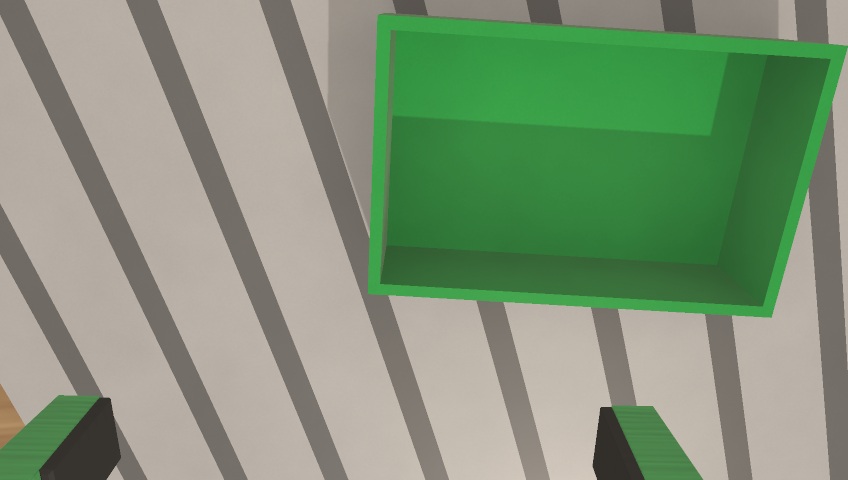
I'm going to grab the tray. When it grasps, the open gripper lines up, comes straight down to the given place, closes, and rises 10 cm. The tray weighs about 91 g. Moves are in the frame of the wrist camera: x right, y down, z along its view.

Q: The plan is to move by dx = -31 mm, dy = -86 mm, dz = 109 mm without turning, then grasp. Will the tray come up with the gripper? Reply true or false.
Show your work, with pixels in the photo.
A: Open fingertips: (181, 69) and (411, 73)
Their height above the table: 18 mm
Way in: clear.
The fingers overlap it by 21 mm from their tips.
Width at the pads: 4 mm
Once gripped, the pads press on it head-on.
Weight: about 91 g
Center of mass: (573, 160), 72 mm horizontally from the middle of where it's gripped
The pads can hold that.
Answer: true
